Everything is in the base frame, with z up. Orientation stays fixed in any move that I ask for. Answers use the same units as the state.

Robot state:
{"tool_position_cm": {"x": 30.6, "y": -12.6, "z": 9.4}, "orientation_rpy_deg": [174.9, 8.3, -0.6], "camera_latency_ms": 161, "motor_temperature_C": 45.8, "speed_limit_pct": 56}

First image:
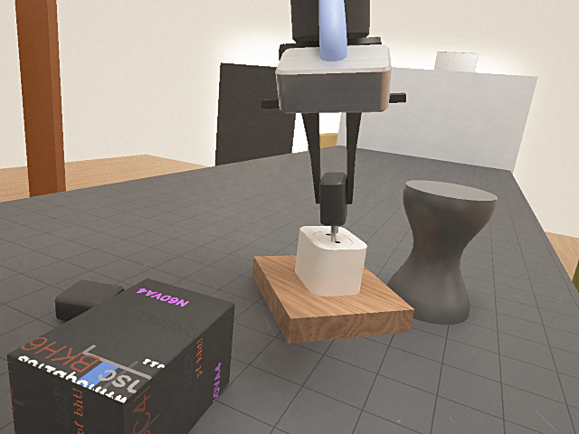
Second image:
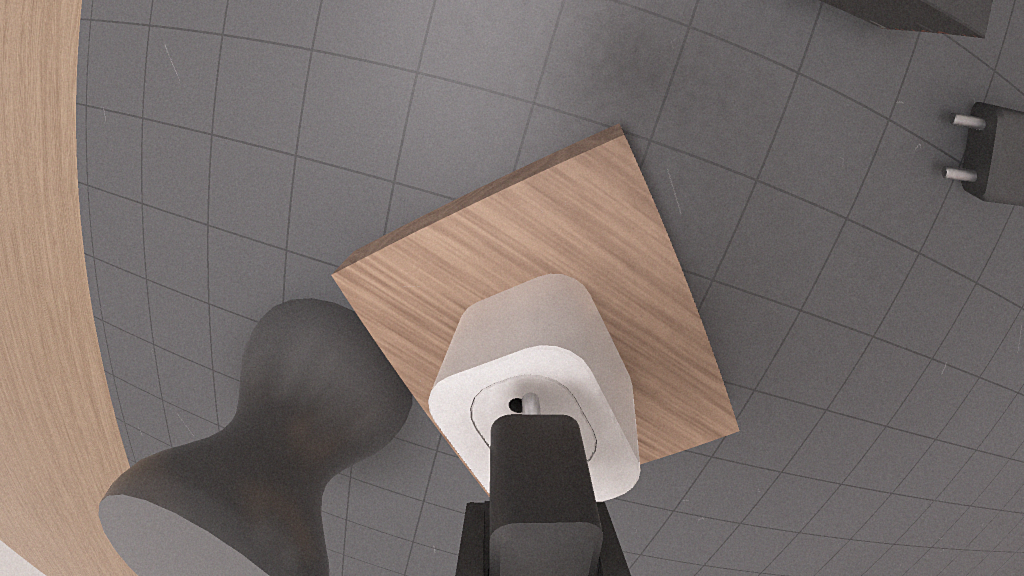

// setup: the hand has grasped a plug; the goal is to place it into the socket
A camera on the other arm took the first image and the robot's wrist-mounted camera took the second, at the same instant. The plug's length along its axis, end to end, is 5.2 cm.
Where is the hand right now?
{"x": 30.6, "y": -12.6, "z": 9.4}
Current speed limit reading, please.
56%
